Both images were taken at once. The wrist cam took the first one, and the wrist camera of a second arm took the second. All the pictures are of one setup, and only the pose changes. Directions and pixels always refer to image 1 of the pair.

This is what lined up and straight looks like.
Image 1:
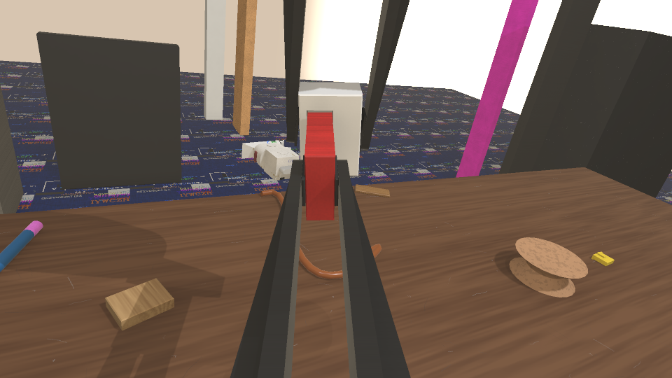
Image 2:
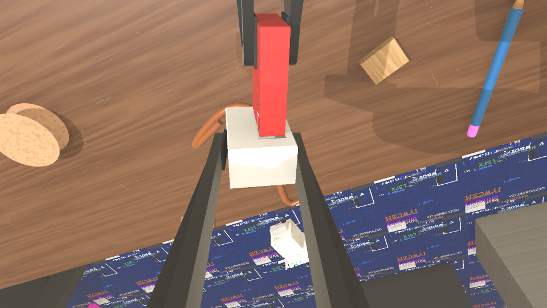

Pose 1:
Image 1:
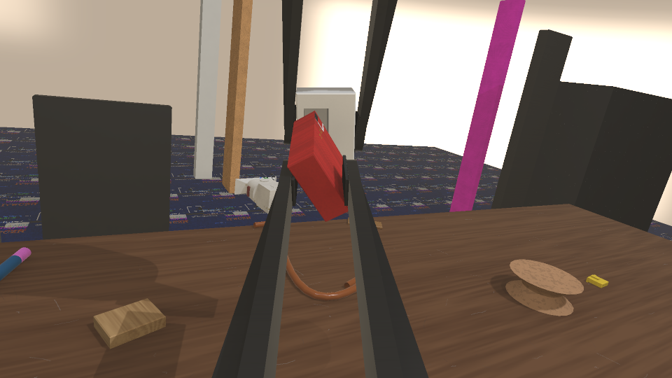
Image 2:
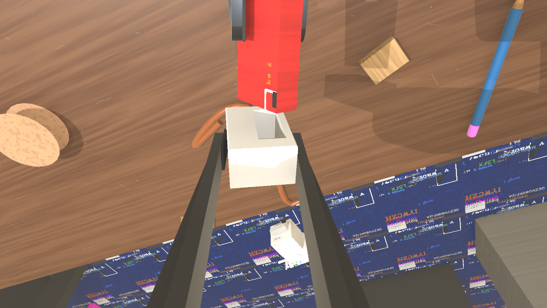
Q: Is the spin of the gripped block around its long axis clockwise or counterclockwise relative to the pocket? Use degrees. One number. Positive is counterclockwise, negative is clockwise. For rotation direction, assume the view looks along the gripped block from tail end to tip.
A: 30
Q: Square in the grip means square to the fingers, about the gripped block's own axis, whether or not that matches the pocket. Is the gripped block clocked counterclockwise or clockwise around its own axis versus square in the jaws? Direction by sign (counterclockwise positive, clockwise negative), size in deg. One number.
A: 30
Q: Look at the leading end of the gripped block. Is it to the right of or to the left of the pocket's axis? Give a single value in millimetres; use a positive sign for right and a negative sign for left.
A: 1.4
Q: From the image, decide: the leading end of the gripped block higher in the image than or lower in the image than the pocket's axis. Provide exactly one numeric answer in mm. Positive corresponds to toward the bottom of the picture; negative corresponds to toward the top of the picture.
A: -1.5
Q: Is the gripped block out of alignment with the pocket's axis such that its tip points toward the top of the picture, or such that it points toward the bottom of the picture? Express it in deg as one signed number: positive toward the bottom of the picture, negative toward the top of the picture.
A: -9

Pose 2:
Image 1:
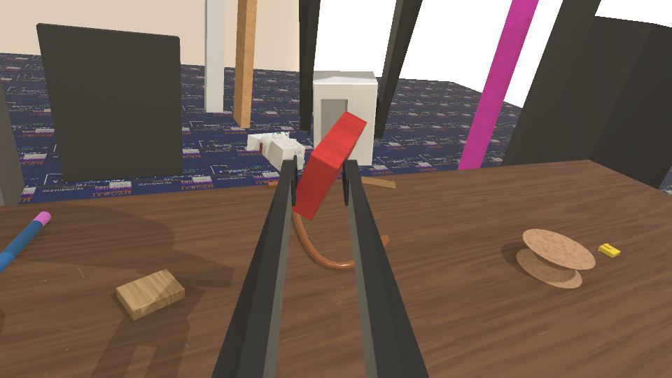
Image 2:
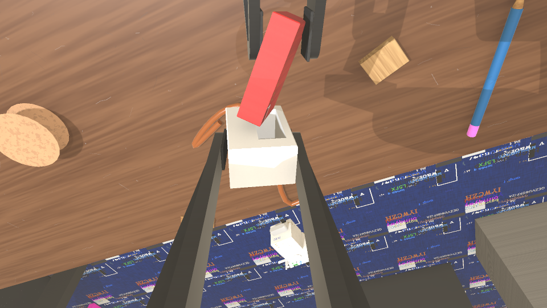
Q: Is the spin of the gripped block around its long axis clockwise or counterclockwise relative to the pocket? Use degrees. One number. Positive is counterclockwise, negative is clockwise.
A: -22
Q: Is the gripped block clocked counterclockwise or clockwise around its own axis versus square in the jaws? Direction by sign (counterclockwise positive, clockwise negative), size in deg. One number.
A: -22
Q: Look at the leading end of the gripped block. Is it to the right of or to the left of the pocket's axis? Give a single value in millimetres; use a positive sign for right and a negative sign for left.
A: 4.5
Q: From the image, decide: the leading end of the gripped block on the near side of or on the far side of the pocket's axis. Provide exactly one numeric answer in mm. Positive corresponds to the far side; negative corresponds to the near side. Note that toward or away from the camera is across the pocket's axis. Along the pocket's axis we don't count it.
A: 5.0

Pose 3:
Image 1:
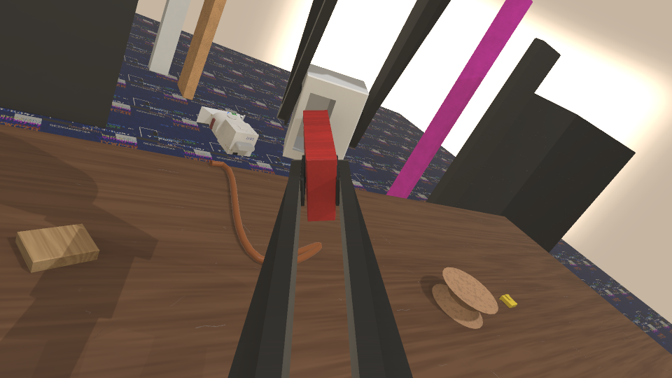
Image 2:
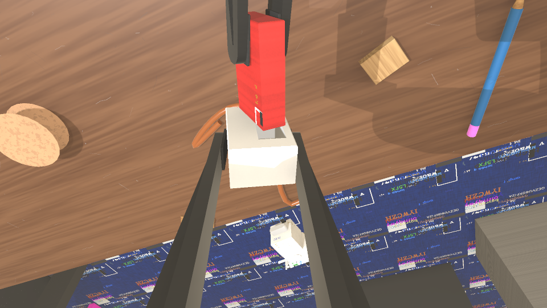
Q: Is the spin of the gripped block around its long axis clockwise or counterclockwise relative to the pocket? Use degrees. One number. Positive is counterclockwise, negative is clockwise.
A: 18
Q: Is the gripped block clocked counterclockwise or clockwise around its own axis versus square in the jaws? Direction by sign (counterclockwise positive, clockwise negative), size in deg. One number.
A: 0
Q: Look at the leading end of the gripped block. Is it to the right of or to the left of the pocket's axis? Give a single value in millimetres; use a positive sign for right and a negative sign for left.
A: 0.7
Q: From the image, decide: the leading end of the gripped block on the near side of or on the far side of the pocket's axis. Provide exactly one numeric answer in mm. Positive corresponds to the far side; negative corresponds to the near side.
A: 6.1
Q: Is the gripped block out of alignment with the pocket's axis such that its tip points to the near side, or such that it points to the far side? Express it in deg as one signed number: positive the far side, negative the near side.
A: -2
